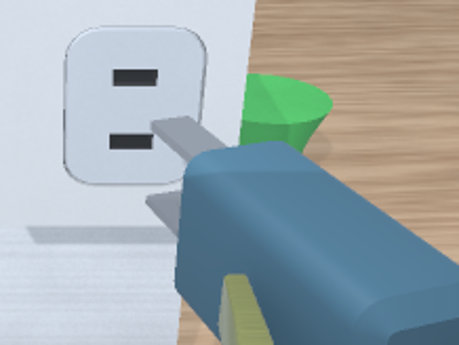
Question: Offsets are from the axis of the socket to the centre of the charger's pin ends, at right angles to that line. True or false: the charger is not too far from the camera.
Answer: True
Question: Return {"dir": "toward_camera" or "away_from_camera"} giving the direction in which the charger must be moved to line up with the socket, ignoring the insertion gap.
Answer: {"dir": "away_from_camera"}
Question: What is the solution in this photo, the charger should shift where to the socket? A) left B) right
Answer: A
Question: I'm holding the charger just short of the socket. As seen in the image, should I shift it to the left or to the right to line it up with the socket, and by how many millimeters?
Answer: To the left, 3 mm
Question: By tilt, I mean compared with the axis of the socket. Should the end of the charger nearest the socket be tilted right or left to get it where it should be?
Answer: right
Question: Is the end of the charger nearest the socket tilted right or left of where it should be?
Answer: left
